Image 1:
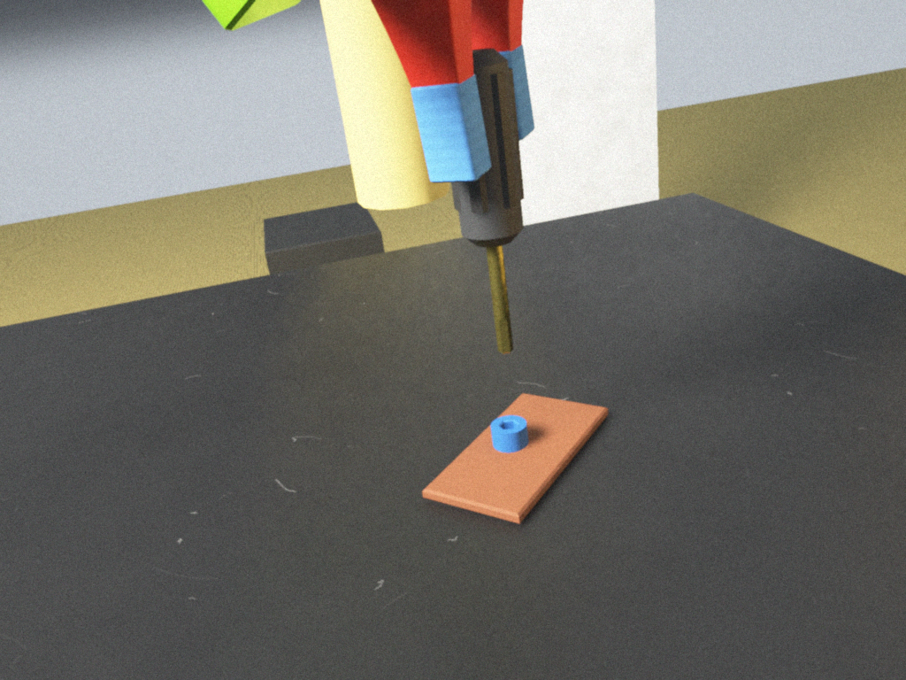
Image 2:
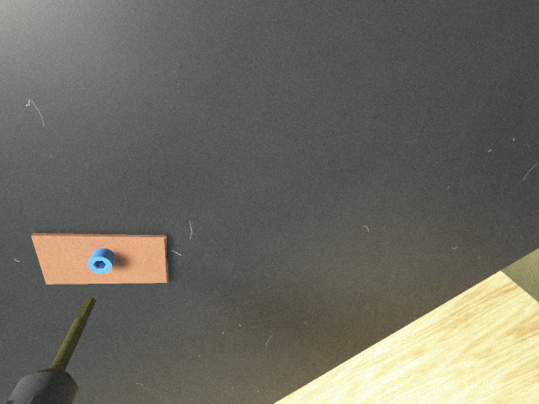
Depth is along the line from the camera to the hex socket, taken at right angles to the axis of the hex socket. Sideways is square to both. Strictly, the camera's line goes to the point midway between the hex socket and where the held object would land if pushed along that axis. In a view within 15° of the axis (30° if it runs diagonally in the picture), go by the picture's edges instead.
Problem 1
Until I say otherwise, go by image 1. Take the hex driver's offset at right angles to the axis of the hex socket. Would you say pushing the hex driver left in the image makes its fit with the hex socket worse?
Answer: No

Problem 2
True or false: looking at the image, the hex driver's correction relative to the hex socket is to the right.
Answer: False

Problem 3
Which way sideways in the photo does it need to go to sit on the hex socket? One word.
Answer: left

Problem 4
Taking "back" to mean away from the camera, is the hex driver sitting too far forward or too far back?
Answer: too far back
